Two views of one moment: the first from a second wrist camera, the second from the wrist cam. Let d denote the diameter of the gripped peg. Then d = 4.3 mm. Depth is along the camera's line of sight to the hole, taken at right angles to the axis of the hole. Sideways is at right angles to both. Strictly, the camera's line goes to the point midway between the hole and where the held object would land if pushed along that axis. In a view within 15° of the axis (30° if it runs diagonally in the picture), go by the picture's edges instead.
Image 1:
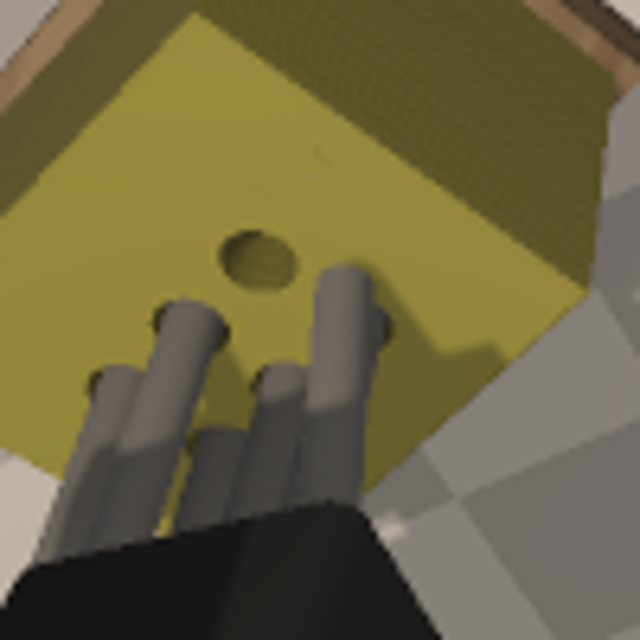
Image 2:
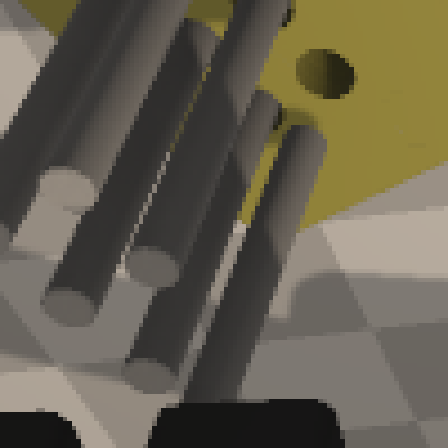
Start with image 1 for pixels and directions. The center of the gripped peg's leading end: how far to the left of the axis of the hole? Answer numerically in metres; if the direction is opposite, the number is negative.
-0.0065
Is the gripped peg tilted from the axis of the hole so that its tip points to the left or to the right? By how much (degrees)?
6° left
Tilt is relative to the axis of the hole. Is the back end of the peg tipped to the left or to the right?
right
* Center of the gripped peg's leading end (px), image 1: (345, 285)
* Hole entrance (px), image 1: (258, 261)
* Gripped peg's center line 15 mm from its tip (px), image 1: (336, 410)
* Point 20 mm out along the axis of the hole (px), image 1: (208, 424)
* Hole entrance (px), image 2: (325, 74)
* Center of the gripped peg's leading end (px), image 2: (306, 139)
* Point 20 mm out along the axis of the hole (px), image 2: (277, 207)
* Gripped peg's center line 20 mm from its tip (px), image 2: (250, 289)
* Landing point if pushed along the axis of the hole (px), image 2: (311, 125)
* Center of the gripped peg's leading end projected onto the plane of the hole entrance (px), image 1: (349, 268)
